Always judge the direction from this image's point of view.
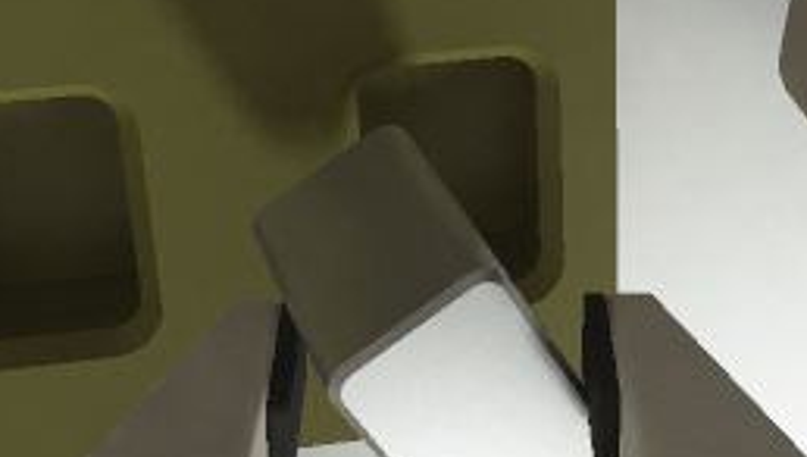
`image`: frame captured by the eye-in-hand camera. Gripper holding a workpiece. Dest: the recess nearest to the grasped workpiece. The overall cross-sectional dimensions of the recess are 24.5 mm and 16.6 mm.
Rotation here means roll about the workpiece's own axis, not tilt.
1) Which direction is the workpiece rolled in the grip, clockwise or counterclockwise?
Counterclockwise
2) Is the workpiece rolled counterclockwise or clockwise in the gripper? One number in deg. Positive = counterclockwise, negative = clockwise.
+29.3
